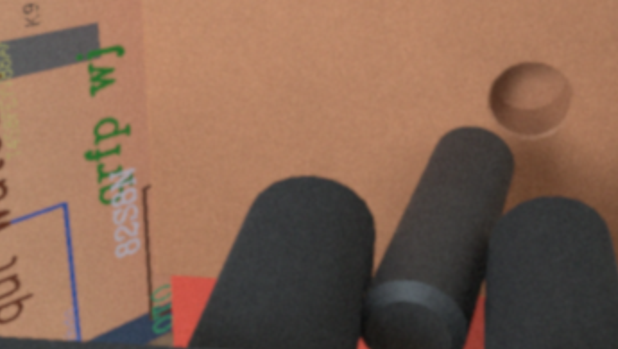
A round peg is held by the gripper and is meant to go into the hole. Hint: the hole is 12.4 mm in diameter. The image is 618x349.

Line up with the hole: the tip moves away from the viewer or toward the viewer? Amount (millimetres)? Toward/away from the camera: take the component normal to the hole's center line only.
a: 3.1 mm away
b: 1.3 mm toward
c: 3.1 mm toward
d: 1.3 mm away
d
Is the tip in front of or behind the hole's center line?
In front
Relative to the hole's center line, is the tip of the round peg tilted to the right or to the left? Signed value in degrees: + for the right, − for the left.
9
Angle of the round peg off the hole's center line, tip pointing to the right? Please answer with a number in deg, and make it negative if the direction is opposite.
9
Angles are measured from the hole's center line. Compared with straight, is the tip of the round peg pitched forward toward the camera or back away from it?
The tip is pitched back away from the camera.
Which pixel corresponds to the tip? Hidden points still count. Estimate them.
(475,158)
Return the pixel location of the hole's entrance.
(530,101)
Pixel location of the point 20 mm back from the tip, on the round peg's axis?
(442,246)
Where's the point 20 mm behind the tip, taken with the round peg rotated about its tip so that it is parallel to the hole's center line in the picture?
(472,252)
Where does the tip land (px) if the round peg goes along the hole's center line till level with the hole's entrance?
(477,95)
